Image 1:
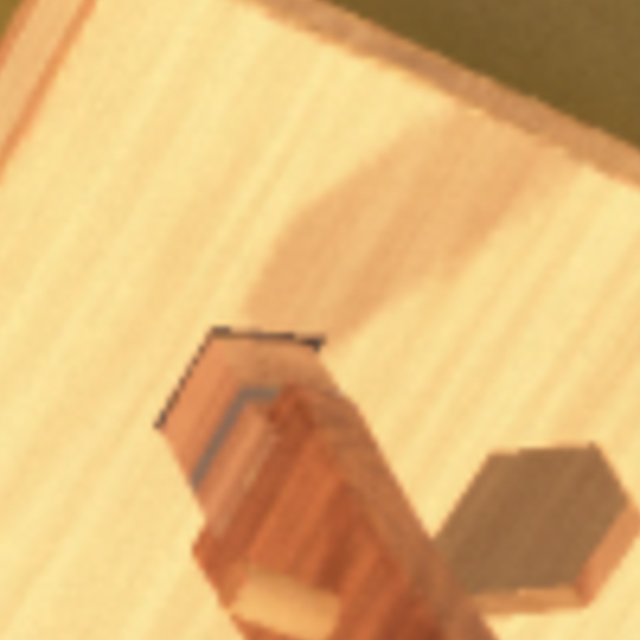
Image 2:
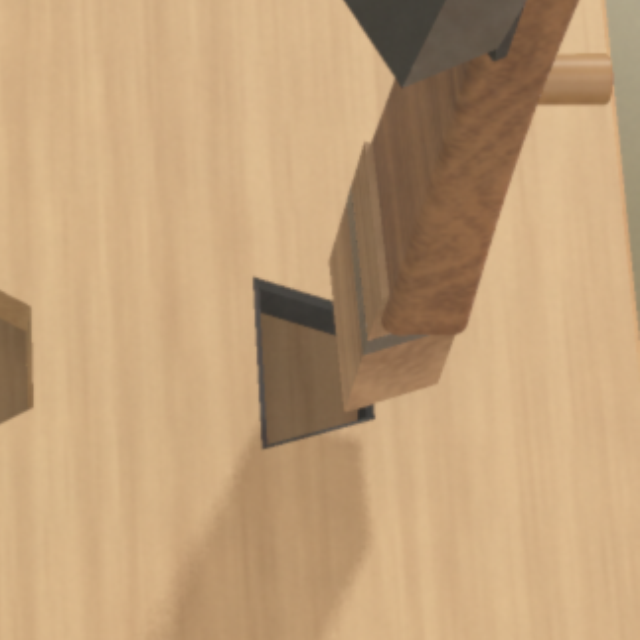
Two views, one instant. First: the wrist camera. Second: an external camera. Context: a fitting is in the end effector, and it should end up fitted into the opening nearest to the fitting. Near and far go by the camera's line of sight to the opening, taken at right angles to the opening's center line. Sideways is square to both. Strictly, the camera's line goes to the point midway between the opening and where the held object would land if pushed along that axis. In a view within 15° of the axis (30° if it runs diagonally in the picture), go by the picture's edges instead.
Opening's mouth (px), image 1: (230, 397)
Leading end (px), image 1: (226, 398)
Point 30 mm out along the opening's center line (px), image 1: (341, 597)
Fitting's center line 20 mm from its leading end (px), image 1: (302, 531)
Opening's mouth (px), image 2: (314, 363)
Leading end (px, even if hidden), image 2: (383, 339)
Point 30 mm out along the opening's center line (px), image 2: (386, 136)
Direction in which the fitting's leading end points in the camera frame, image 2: [0.00, 0.47, 0.88]
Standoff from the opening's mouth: 7 mm
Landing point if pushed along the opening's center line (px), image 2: (365, 390)
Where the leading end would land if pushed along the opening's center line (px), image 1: (202, 355)

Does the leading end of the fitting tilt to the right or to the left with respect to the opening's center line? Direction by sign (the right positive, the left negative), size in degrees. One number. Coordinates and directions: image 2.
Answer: 0.3

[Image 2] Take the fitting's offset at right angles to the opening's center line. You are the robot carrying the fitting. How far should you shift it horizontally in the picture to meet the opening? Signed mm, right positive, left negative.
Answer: -4 mm

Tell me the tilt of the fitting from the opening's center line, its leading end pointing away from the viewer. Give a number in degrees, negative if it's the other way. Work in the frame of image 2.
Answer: 0.3

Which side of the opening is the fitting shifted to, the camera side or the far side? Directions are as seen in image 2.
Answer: The camera side, 1 mm.

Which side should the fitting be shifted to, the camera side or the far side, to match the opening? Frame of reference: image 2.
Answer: The far side, 1 mm.
